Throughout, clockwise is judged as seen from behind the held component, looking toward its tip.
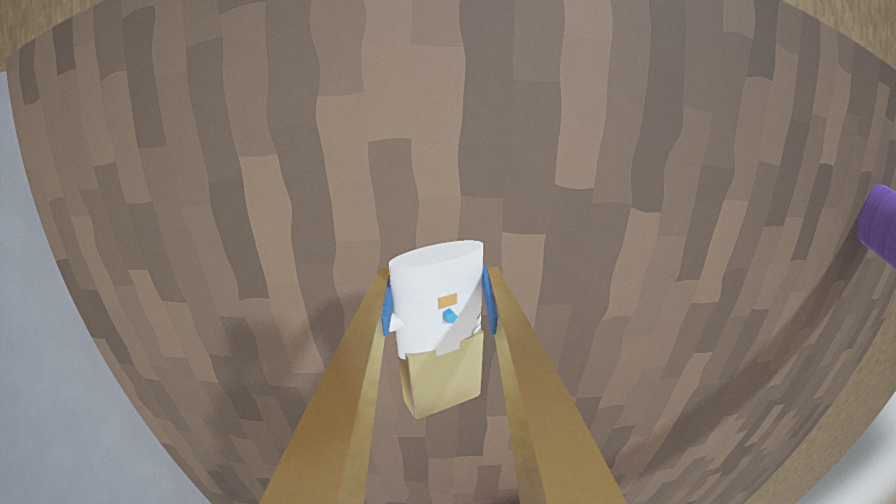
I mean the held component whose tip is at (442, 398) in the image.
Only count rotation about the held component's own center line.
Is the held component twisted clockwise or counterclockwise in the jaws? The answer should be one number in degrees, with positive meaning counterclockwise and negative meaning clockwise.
26
